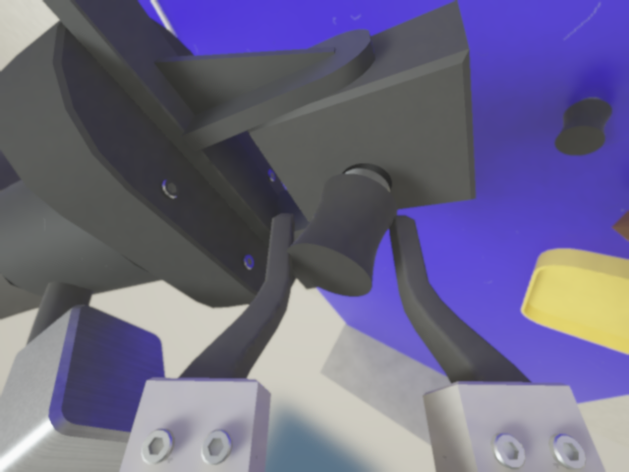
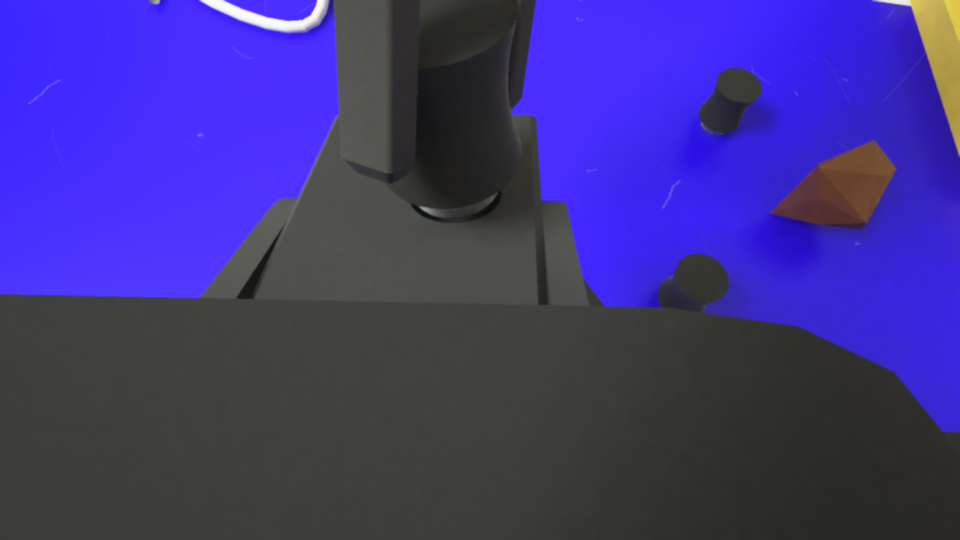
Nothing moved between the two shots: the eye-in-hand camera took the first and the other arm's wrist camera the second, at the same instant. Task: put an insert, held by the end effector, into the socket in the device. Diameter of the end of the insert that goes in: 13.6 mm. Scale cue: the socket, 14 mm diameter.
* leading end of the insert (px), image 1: (365, 187)
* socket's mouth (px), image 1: (365, 183)
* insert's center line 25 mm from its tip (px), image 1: (330, 265)
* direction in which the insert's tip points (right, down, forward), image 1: [0.39, -0.76, 0.51]
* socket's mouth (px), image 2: (455, 193)
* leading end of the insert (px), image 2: (455, 185)
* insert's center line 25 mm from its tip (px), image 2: (429, 29)
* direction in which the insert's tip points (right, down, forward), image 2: [0.08, 0.57, 0.82]
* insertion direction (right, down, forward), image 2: [0.01, 0.72, 0.70]
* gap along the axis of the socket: 1 mm
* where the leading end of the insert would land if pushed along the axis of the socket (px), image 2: (456, 193)
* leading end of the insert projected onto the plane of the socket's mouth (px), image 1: (365, 184)

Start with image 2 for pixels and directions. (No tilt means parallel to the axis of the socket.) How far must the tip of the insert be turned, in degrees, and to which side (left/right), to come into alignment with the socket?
4.4 degrees, left

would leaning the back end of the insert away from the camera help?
yes

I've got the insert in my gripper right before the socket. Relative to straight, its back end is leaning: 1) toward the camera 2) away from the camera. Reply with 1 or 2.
1

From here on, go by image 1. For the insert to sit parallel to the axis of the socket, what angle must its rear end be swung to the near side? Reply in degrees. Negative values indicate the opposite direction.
1.5

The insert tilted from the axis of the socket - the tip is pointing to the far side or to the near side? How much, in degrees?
near side, 1.5°
